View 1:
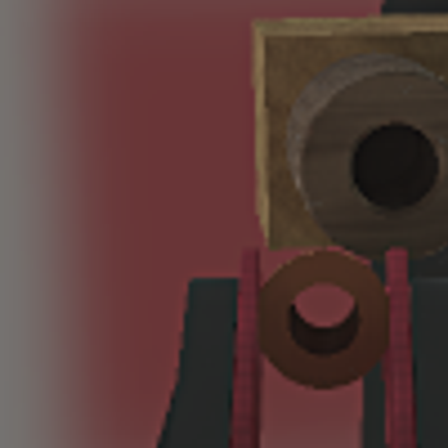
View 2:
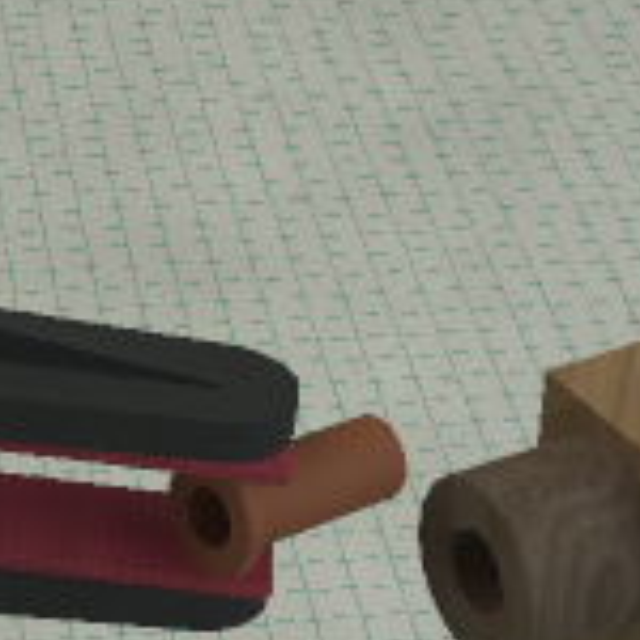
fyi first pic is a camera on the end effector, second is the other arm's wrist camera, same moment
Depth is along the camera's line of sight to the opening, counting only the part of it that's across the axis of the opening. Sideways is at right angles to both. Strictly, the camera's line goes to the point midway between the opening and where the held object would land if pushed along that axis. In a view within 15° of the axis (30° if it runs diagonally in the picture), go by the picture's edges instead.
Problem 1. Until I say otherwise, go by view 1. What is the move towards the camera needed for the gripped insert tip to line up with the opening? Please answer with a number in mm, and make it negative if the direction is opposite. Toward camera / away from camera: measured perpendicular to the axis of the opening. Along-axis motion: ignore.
7.2
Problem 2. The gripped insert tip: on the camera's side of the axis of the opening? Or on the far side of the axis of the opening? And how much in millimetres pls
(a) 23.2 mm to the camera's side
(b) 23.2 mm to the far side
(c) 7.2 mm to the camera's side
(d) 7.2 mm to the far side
d
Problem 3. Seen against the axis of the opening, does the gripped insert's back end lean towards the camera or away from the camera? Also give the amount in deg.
12.5 deg towards
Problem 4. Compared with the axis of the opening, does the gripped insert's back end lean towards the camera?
yes
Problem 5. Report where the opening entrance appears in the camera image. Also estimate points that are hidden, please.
(396, 168)
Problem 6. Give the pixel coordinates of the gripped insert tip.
(324, 296)
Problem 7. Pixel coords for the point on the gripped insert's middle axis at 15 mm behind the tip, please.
(323, 310)
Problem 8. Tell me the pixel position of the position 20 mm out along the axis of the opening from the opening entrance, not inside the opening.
(429, 207)
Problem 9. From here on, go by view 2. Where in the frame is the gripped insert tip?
(375, 457)
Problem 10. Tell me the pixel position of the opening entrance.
(472, 574)
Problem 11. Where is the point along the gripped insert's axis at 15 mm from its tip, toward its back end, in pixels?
(271, 494)
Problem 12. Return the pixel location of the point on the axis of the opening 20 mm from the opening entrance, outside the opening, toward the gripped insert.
(312, 628)
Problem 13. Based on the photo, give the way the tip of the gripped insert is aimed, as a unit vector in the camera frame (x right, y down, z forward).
[0.71, -0.28, 0.64]
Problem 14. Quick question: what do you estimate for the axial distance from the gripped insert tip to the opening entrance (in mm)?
4.6
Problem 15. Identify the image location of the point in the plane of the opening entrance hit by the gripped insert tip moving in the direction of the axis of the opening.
(411, 445)
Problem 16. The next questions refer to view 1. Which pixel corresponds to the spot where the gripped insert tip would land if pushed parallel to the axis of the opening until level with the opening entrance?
(319, 284)
